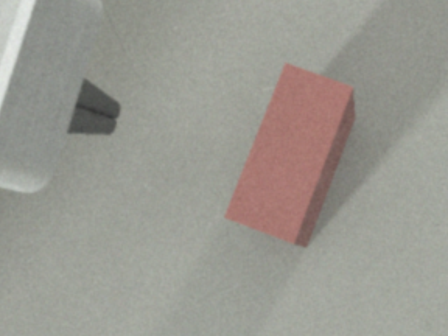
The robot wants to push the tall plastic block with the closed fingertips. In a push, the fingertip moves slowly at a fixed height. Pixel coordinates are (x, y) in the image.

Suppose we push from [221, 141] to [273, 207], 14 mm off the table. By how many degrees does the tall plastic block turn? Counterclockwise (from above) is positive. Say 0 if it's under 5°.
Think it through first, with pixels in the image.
In the image, it goes mostly down.
The center of mass is at [296, 162]. Projected to the push's height, it's at [300, 167].
The push's line passes left of the center of mass.
Pushing down, left of the center of mass, turns it counterclockwise.
Answer: 22
